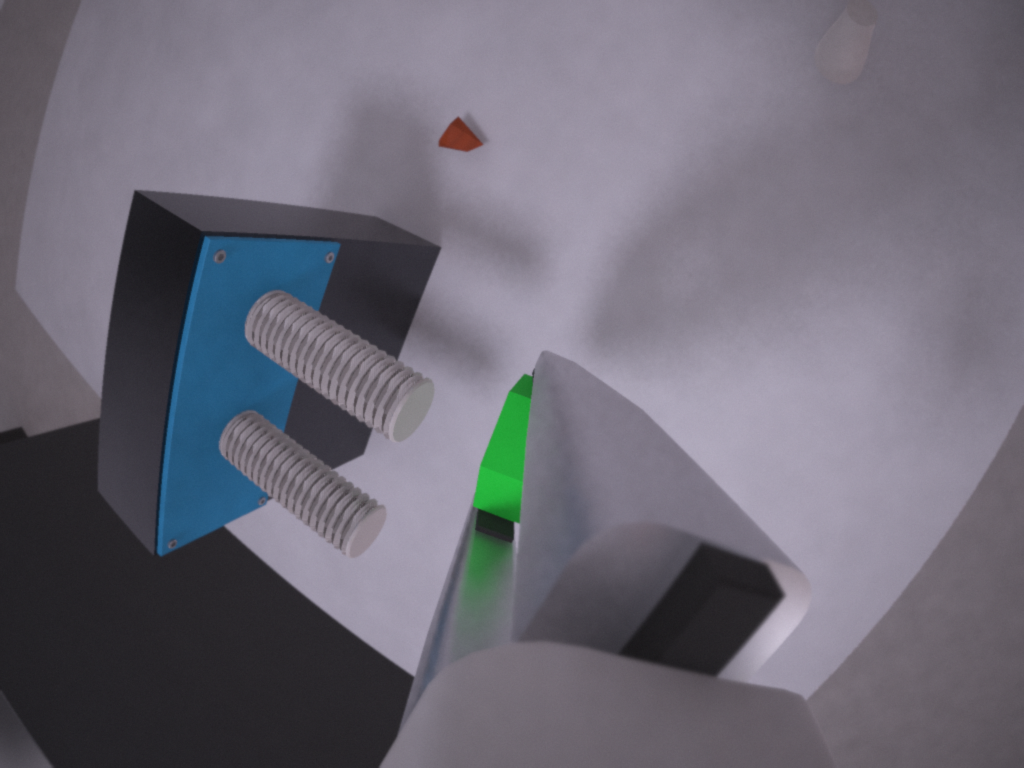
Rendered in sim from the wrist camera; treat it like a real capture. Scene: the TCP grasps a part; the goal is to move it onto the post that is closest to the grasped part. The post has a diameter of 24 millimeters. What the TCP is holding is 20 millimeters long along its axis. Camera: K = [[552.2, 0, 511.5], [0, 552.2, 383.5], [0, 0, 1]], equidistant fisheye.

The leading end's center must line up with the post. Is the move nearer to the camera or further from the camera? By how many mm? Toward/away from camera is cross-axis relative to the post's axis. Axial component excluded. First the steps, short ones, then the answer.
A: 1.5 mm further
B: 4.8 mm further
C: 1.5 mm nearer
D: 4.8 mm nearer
Leading end at (498, 438), post at (414, 412)
Gap along the axis ≈ 27.5 mm
Pushed straight on, it lands at (426, 395)
Its miss has a component of 1.7 px further from the camera
Scale that way ≈ 1.11 px/mm
Offset = 1.7 / 1.11 = 1.5 mm
Answer: C

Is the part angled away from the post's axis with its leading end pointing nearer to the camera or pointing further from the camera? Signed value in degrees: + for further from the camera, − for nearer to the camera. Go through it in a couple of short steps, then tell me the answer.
Leading end at (498, 438)
10 mm back along its center line: (529, 449)
If it were straight, that would be at (526, 454)
The difference has a component of 0.5 px further from the camera
At about 0.5 px/mm, that's 0.5 / 0.5 = 1.0 mm
Its tail end leans asin(1.0 / 10) = 6° that way, so its leading end points nearer to the camera
Answer: -6

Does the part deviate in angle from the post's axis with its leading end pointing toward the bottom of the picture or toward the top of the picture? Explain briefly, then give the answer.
Leading end at (498, 438)
10 mm back along its center line: (529, 449)
If it were straight, that would be at (526, 454)
The difference has a component of 5.9 px toward the top of the picture
At about 3.28 px/mm, that's 5.9 / 3.28 = 1.8 mm
Its tail end leans asin(1.8 / 10) = 10° that way, so its leading end points toward the bottom of the picture
Answer: Down
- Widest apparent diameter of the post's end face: 68 px
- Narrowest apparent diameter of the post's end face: 24 px
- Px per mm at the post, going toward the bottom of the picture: 3.1
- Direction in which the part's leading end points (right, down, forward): [-0.93, -0.34, 0.12]
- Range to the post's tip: 17.6 cm
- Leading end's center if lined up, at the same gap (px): (486, 456)
